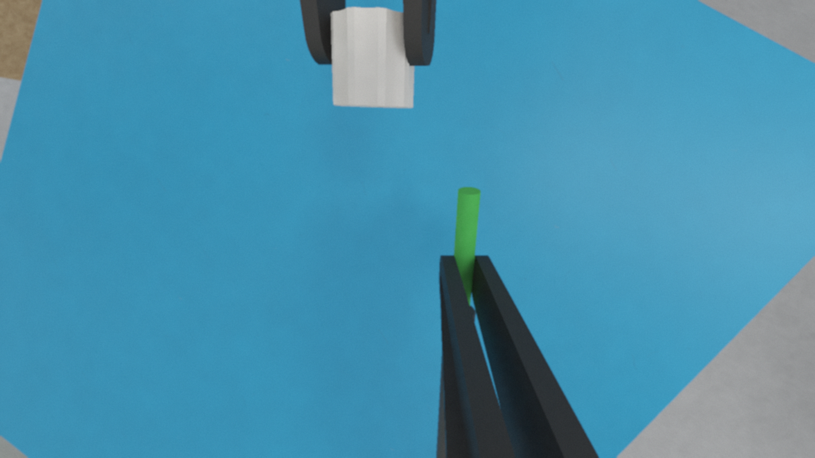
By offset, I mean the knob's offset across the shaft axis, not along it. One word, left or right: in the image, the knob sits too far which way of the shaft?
left
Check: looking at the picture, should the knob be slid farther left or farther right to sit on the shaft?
Farther right
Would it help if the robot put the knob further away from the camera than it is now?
Yes
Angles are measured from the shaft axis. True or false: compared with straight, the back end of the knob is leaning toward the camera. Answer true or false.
false
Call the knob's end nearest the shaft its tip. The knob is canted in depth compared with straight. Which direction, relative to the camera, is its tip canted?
Toward the camera
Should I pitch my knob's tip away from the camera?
Yes.
